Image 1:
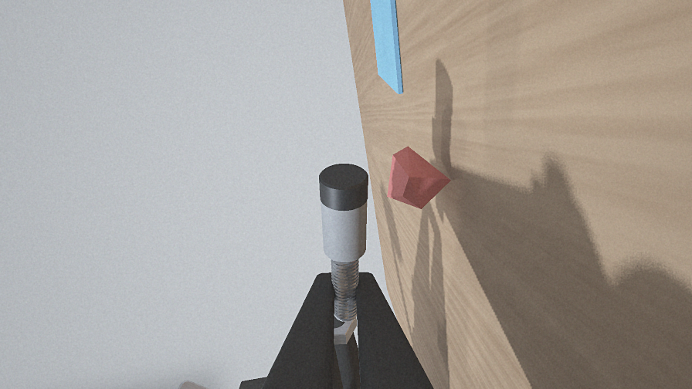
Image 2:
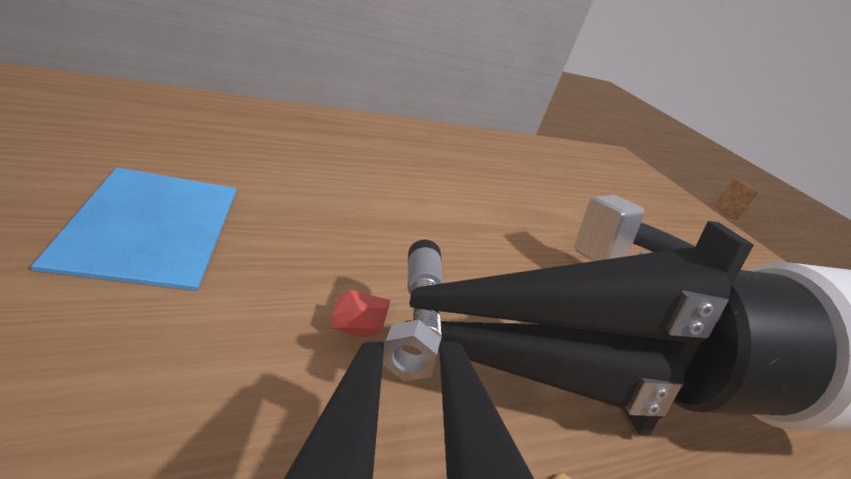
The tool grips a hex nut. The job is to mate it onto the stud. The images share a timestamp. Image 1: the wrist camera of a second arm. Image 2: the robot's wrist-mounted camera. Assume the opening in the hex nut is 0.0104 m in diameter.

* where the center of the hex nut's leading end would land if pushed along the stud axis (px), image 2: (414, 324)
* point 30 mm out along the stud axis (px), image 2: (429, 403)
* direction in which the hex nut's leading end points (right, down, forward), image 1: [-0.04, -0.71, -0.70]
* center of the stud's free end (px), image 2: (427, 338)
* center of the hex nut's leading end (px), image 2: (414, 341)
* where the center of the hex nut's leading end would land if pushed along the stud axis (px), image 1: (333, 301)
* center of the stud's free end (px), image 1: (345, 312)
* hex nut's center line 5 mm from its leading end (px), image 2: (410, 351)
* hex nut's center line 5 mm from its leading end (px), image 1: (334, 322)
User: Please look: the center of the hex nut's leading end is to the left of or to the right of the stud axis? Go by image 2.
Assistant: left
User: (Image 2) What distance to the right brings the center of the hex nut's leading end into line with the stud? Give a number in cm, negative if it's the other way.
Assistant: 0.4
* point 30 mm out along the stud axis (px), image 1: (346, 358)
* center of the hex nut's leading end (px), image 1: (334, 316)
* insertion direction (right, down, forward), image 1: [-0.01, -0.83, -0.55]
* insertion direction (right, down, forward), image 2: [-0.02, -0.44, 0.90]
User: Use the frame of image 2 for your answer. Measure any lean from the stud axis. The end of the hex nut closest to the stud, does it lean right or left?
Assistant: It leans right.
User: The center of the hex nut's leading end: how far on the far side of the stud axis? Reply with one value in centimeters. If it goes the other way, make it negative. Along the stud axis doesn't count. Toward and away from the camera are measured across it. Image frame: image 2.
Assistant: -0.6
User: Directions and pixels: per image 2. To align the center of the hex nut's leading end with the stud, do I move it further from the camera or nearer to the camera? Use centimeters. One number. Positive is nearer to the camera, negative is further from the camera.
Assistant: -0.6
